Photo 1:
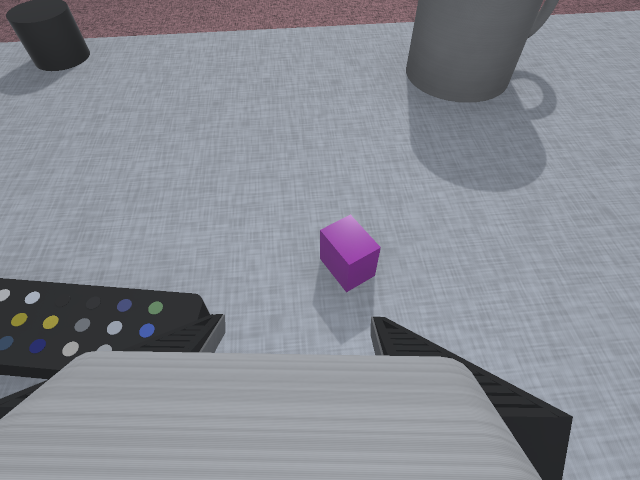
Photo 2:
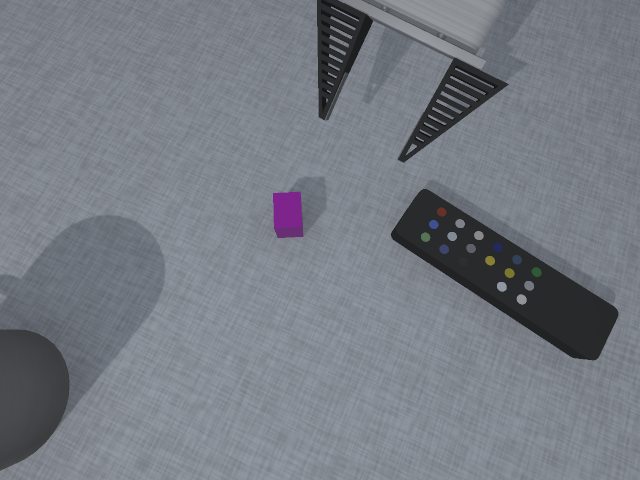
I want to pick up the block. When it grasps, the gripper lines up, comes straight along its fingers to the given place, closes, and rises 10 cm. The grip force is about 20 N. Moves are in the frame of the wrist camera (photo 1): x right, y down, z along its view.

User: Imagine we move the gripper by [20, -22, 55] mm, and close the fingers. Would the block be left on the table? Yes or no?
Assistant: Yes
